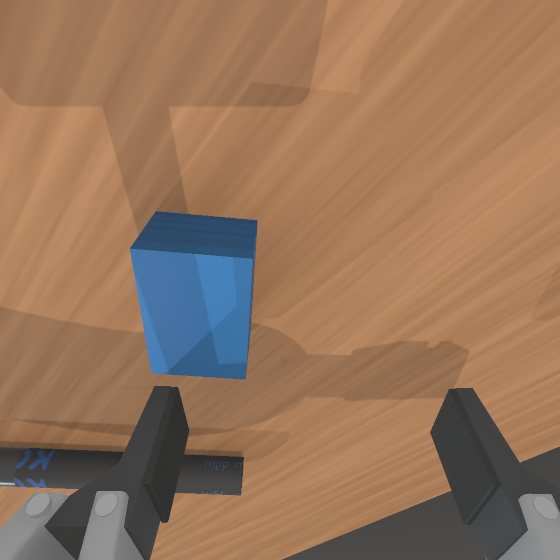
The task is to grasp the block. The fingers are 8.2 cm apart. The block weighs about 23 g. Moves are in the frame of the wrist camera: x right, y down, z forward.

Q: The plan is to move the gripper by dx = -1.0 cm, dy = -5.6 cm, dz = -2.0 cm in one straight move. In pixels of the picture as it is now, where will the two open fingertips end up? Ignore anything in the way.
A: (124, 226) and (433, 227)

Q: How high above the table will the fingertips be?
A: 0.6 cm

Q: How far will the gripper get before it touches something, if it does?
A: About 0.6 cm

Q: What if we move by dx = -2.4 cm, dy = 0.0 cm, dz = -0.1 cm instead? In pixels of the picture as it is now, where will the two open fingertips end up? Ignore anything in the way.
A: (110, 410) and (365, 411)

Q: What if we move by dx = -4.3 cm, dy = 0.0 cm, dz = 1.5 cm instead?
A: (78, 394) and (303, 395)
